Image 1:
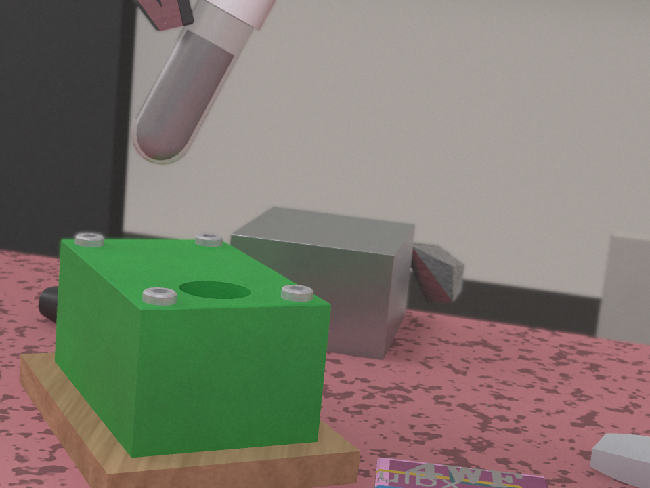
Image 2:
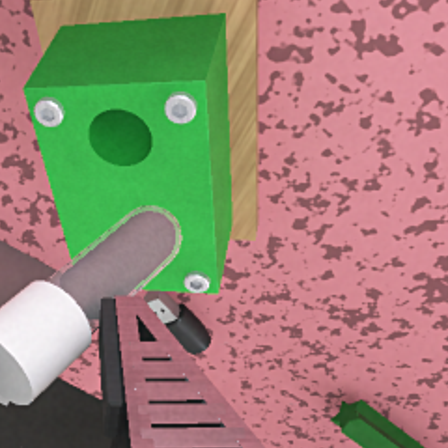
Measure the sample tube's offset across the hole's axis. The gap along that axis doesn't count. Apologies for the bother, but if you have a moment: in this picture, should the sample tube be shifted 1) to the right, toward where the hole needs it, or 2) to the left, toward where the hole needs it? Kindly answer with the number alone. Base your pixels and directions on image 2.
2
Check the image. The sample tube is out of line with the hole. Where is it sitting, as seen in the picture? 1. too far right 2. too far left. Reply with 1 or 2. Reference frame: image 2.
1
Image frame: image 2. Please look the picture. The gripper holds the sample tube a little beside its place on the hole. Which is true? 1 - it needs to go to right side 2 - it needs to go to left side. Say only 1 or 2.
2
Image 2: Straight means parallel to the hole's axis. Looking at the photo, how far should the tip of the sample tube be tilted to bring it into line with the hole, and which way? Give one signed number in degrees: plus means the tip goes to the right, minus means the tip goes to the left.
-24°
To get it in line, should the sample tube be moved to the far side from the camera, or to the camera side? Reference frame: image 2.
To the far side from the camera, 5 mm.
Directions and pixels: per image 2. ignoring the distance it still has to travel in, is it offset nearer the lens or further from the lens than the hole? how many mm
nearer the lens, 5 mm
